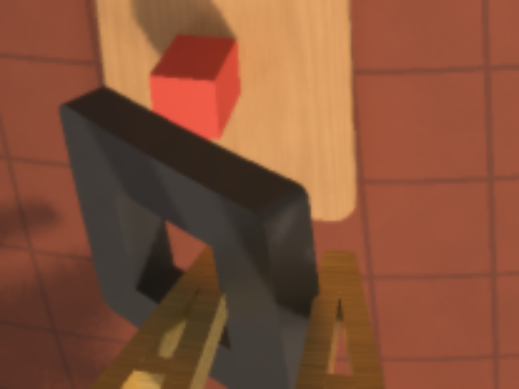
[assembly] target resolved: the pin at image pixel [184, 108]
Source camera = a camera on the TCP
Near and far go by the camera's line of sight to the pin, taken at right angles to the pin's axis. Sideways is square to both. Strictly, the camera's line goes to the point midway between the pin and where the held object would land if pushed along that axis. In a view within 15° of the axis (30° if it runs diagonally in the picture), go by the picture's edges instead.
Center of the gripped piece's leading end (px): (211, 244)
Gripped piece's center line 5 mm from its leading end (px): (188, 259)
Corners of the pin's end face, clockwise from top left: (148, 75), (214, 81), (219, 139), (155, 133)
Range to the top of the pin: 20.3 cm
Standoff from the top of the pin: 53.5 mm

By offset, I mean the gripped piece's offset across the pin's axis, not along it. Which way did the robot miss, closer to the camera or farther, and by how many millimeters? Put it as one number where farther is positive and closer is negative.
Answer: -13.0 mm

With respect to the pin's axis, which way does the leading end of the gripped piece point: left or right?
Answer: Right

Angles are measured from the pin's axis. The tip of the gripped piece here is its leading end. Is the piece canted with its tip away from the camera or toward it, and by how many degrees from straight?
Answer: Tip toward the camera, 19°

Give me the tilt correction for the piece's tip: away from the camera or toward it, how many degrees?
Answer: Away from the camera, 19°
